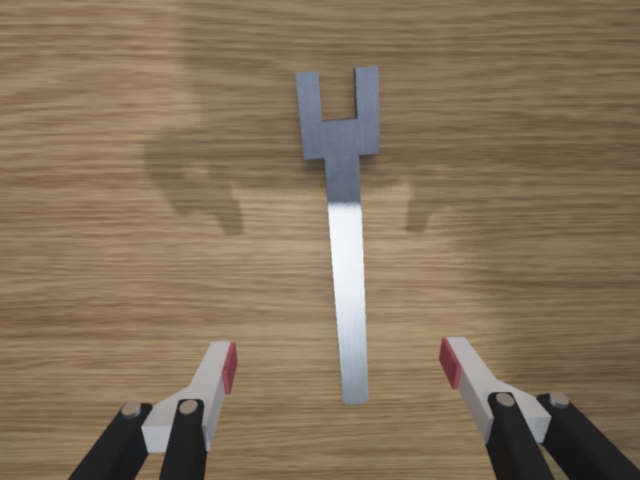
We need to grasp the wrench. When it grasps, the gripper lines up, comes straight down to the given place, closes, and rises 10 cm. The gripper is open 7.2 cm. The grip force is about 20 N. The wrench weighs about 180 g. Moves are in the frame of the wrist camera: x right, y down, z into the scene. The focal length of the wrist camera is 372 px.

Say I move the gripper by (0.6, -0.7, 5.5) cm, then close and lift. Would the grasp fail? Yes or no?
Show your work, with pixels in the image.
Open fingertips: (274, 304) and (417, 301)
Their height above the table: 0.5 cm
Way in: clear.
The fingers overlap it by 0.4 cm from their tips.
Width at the pads: 1.4 cm
Once gripped, the pads press on it head-on.
Weight: about 180 g
Center of mass: (346, 250), 2.9 cm horizontally from the middle of where it's gripped
The pads can hold that.
Answer: No

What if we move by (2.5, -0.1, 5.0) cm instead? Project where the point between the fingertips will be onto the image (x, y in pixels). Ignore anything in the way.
(385, 318)

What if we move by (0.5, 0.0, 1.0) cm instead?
(350, 342)
